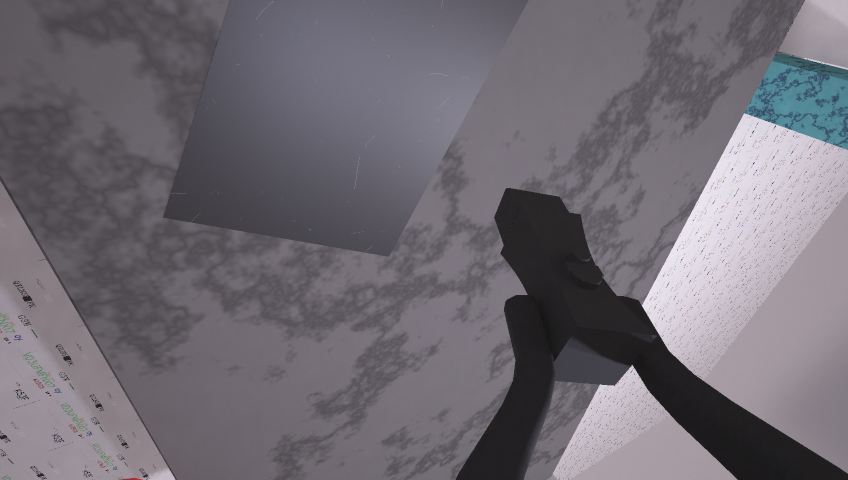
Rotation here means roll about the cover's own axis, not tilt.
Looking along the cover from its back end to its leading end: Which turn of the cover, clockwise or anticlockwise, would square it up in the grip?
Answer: Anticlockwise

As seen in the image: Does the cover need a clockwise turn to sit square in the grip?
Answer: No

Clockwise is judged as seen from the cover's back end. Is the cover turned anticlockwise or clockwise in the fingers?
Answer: Clockwise
